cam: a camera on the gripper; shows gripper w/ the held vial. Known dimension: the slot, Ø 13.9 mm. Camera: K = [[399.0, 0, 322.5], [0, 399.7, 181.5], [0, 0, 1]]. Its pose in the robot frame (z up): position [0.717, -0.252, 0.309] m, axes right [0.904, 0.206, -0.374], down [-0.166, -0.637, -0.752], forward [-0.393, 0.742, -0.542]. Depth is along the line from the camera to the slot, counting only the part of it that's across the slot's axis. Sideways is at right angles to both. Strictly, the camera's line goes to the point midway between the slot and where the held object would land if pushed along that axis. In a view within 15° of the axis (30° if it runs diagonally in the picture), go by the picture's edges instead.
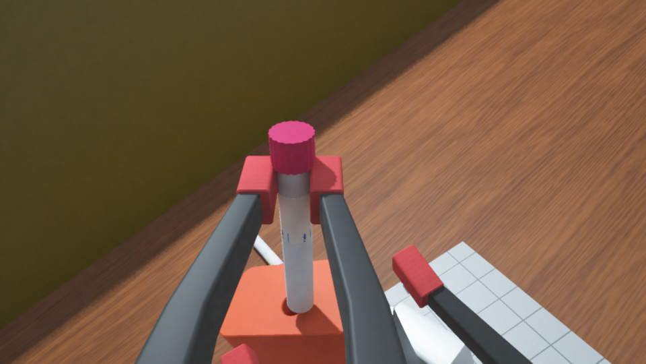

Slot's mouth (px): (294, 303)
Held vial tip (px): (300, 302)
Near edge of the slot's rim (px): (300, 311)
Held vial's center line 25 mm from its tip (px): (298, 267)
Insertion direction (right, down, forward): [0.37, 0.75, 0.54]
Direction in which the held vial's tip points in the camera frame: [0.00, 0.81, 0.59]
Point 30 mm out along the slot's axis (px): (267, 265)
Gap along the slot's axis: 5.1 mm
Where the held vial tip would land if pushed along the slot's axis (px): (304, 309)
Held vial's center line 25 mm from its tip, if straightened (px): (278, 270)

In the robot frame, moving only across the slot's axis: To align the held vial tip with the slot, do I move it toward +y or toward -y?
+y

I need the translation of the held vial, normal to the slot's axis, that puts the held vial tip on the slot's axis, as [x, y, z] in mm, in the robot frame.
[-7.0, 3.6, 0.0]

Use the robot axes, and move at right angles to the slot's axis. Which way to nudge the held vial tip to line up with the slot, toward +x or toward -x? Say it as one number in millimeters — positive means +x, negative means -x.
-7.0

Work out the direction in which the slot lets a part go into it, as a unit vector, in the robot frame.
[0.00, 0.00, -1.00]

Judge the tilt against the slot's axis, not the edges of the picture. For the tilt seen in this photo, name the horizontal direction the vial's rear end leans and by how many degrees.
Right, 19°

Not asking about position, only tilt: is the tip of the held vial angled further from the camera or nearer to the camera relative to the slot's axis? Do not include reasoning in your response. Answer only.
Further

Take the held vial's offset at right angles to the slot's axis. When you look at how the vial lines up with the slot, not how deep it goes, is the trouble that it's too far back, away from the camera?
No

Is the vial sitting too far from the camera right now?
No
